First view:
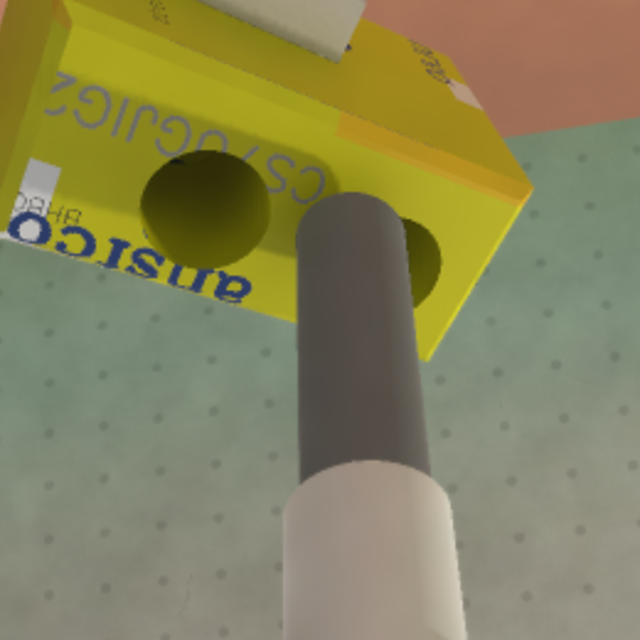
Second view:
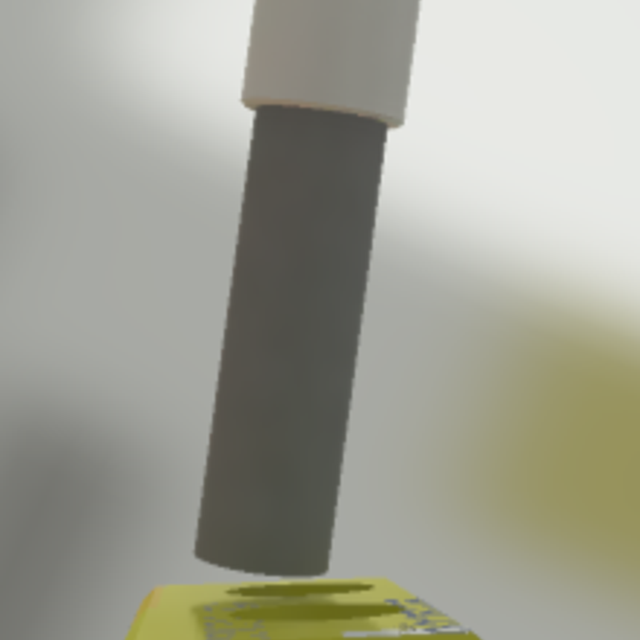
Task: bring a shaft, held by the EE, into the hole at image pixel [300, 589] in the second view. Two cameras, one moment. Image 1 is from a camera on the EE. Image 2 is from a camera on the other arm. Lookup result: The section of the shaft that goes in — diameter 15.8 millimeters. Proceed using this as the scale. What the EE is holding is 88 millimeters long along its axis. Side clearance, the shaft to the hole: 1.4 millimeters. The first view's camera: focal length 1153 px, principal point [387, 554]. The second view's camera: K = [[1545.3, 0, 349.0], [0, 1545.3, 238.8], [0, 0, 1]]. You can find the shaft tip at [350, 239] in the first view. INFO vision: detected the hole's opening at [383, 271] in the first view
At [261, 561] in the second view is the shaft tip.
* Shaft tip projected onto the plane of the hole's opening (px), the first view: [344, 224]
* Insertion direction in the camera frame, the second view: [0.03, 0.99, -0.14]
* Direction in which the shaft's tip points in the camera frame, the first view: [-0.06, -0.78, 0.62]
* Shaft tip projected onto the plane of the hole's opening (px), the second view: [261, 597]
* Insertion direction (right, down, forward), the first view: [-0.24, -0.71, 0.66]

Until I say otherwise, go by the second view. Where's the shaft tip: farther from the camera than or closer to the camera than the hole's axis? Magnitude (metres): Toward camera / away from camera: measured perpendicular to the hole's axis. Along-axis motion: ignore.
0.0095 m closer
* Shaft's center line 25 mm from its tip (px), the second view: [290, 348]

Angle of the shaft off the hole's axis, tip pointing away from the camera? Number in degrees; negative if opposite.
7
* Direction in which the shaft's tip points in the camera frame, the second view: [-0.13, 0.99, -0.03]
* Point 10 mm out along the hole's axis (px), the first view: [399, 308]

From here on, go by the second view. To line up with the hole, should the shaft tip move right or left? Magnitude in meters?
0.0046 m right
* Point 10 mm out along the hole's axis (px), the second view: [298, 506]
